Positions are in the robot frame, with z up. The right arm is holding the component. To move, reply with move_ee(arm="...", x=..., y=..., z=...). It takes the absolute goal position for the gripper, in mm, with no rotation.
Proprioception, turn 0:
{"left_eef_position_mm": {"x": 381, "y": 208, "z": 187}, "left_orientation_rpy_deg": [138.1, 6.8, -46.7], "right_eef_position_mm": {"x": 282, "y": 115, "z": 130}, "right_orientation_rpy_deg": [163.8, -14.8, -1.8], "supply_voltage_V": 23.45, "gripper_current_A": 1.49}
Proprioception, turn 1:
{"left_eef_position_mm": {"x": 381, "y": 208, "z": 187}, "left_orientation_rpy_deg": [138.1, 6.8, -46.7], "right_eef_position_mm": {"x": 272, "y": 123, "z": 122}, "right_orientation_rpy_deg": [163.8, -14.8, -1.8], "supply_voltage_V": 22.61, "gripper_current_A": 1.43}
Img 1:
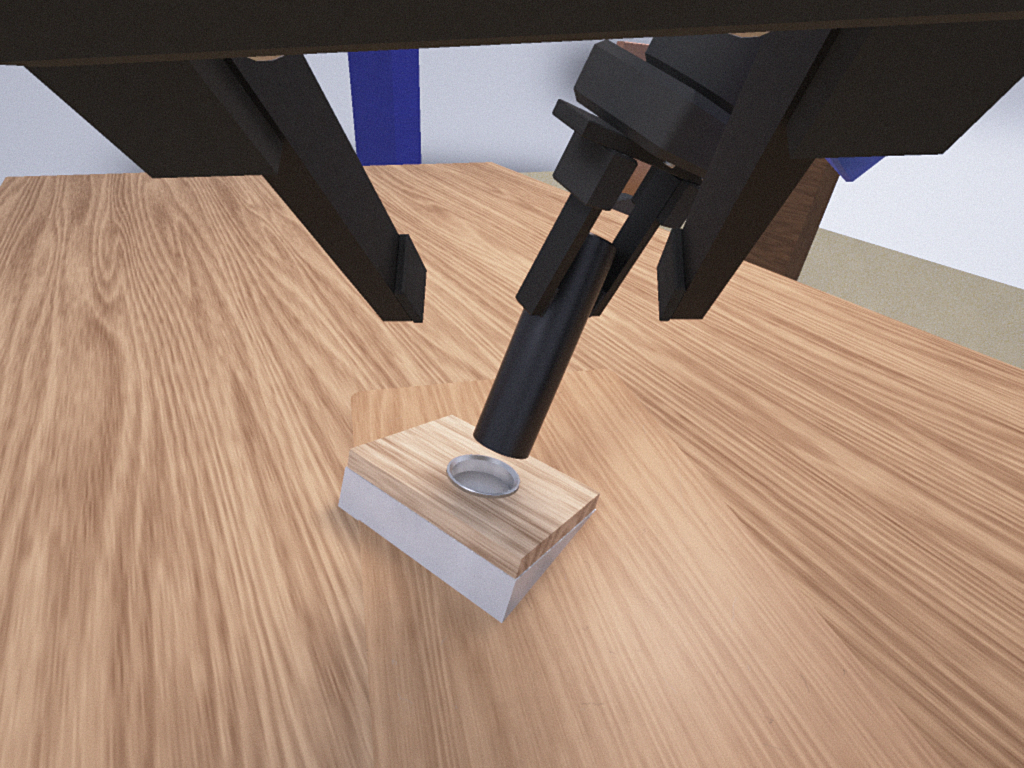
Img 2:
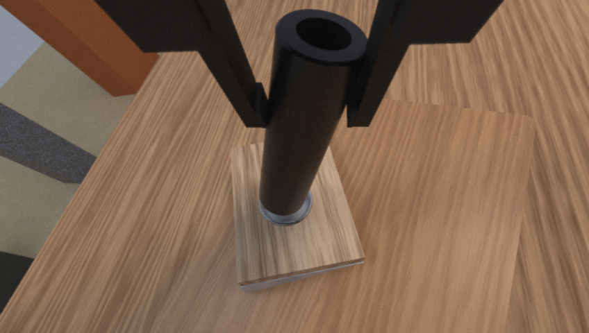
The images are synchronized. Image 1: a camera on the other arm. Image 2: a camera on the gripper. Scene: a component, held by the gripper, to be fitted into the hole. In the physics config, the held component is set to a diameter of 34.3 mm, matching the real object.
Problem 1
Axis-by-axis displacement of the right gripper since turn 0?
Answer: {"x": -10, "y": 8, "z": -8}
